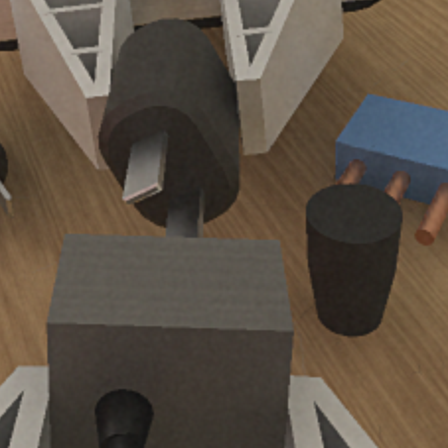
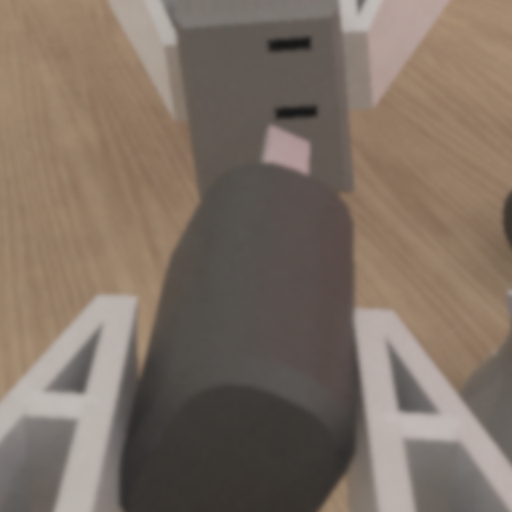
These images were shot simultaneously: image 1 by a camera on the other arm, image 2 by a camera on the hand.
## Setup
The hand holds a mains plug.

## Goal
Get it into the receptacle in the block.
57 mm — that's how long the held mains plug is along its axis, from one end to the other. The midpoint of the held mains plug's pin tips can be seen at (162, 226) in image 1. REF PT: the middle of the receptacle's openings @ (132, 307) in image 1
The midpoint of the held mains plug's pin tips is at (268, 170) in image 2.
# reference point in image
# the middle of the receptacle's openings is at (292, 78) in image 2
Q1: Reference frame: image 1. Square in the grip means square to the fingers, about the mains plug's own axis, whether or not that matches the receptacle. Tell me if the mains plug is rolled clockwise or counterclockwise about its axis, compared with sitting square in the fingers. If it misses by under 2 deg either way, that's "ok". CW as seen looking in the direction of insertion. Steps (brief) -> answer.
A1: Across its leading end, its midline runs from (145, 234) to (180, 218)
Square in the fingers, that would run from (142, 228) to (182, 225)
So it's rolled about 23° clockwise
=> clockwise
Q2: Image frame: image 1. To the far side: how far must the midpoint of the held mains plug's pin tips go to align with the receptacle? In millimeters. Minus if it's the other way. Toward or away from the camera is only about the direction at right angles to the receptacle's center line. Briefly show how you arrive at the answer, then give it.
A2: Image 1: leading end at (162, 226), receptacle at (132, 307)
Image 2: leading end at (268, 170), receptacle at (292, 78)
Let g be the gap along the axis, d the offset away from image 1's camera, and s the offset to the right in image 1
s ≈ 3.6 mm
In image 1 it looks 12.7 mm out along the axis: 0.59 g - 0.81 d + 0.02 s = 12.7
In image 2 it looks 13.4 mm out along the axis: 0.47 g + 0.88 d + 0.12 s = 13.4
Solving: g = 24.0 mm, d = 1.9 mm
=> -1.9
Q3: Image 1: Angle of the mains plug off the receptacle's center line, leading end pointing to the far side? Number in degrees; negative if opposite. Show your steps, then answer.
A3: Leading end at (162, 226)
50 mm back along its center line: (176, 91)
If it were straight, that would be at (167, 95)
The difference has a component of 4.4 px to the near side
At about 4.49 px/mm, that's 4.4 / 4.49 = 1.0 mm
Its tail end leans asin(1.0 / 50) = 1° that way, so its leading end points to the far side
=> 1
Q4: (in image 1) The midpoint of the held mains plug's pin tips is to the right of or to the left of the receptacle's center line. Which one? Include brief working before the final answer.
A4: Leading end at (162, 226), receptacle at (132, 307)
Gap along the axis ≈ 24.1 mm
Pushed straight in, it lands at (158, 321)
Its miss has a component of 27.0 px right
Scale that way ≈ 7.45 px/mm
Offset = 27.0 / 7.45 = 3.6 mm
=> right
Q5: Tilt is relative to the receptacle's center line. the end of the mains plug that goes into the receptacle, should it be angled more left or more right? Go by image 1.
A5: right
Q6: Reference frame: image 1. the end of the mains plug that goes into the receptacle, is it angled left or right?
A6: left
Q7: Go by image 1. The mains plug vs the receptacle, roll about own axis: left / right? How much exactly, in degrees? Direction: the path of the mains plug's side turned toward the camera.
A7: 31 deg left
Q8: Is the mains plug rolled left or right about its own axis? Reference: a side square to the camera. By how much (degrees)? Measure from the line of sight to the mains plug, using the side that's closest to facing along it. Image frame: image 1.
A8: 35 deg left
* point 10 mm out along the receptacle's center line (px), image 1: (135, 265)
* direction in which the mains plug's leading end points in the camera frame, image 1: [-0.09, 0.39, -0.92]
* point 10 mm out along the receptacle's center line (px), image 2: (292, 108)
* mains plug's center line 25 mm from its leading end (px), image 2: (255, 276)
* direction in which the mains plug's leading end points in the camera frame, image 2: [0.11, -0.37, 0.92]
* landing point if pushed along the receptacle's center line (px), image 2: (272, 91)
